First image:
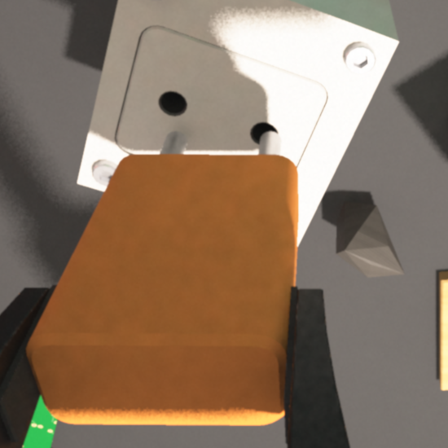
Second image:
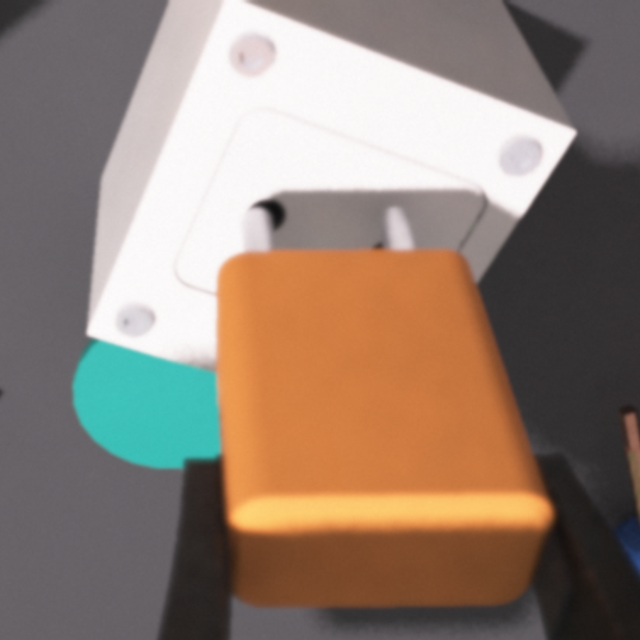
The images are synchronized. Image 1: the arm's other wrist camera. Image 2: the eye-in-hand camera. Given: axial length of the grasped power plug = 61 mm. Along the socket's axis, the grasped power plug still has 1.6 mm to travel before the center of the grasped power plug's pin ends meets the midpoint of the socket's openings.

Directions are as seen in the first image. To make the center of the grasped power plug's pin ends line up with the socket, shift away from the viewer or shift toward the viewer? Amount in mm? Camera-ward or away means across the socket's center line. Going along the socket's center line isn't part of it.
3 mm toward
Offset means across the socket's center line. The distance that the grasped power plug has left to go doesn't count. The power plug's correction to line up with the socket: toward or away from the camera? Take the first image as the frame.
Toward
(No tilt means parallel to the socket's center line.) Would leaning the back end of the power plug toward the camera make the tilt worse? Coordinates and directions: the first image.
Yes
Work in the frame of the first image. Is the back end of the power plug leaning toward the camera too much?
Yes
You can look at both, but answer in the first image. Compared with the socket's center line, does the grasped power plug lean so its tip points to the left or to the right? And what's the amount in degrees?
1 degree right
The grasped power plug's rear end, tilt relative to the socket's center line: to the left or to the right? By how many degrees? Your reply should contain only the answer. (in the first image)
1 degree left
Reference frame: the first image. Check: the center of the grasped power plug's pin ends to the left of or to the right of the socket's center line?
Right
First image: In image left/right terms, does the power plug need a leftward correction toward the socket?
Yes
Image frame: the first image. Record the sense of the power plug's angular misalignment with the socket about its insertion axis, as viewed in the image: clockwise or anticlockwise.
anticlockwise
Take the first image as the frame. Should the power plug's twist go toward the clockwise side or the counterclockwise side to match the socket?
clockwise
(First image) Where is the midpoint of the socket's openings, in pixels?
(219, 119)
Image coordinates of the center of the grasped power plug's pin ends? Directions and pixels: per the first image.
(224, 139)
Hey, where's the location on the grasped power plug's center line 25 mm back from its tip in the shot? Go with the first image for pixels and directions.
(205, 212)
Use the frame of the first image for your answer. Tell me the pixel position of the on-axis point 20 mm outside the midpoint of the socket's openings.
(204, 176)
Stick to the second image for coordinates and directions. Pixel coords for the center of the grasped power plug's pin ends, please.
(324, 219)
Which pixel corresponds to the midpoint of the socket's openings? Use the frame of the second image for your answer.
(327, 236)
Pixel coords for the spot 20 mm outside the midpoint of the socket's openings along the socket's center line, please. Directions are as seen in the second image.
(343, 319)
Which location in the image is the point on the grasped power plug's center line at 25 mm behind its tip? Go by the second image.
(345, 332)
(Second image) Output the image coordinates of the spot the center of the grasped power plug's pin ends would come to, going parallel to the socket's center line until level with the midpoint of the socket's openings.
(323, 213)
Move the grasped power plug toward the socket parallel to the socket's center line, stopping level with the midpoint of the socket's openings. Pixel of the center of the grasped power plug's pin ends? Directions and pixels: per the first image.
(225, 135)
